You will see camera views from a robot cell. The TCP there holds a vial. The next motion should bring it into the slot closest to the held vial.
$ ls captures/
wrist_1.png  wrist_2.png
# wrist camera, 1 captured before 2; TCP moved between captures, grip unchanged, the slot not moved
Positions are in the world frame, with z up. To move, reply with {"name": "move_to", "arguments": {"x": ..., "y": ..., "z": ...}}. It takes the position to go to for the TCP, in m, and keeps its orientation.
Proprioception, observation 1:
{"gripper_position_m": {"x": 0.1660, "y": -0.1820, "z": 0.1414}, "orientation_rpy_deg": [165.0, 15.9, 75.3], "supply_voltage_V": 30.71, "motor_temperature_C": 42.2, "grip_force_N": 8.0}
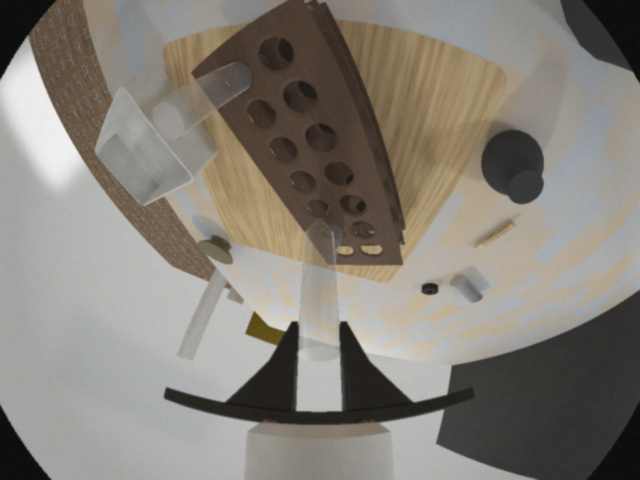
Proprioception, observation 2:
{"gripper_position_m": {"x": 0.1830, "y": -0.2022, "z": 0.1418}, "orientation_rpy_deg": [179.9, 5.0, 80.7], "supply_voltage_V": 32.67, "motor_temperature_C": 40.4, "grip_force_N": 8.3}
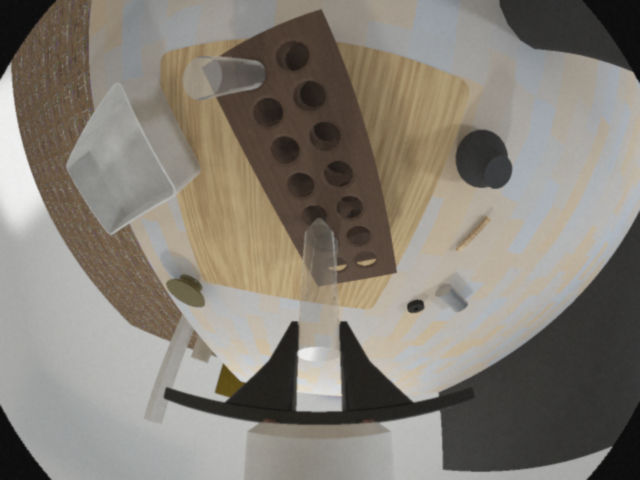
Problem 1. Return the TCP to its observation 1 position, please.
{"name": "move_to", "arguments": {"x": 0.1660, "y": -0.1820, "z": 0.1414}}
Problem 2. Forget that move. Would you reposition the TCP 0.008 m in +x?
{"name": "move_to", "arguments": {"x": 0.1910, "y": -0.2022, "z": 0.1418}}
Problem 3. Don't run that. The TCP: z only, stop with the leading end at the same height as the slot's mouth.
{"name": "move_to", "arguments": {"x": 0.1830, "y": -0.2022, "z": 0.1342}}
